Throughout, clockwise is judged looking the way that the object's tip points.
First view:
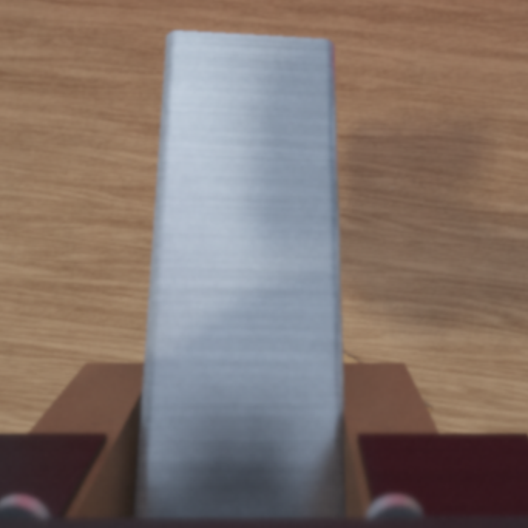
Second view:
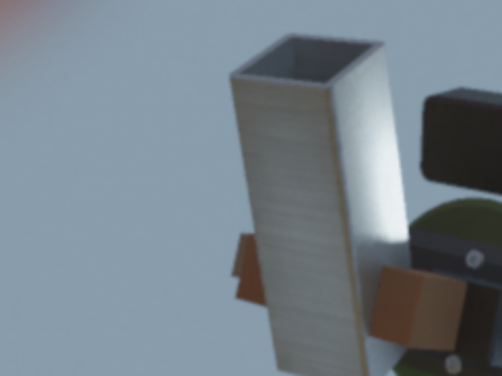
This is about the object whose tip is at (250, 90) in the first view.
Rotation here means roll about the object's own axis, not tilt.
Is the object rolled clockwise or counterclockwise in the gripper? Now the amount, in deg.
4° clockwise
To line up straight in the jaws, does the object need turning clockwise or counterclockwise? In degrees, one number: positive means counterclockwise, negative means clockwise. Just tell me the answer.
4
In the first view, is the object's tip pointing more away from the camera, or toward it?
Away
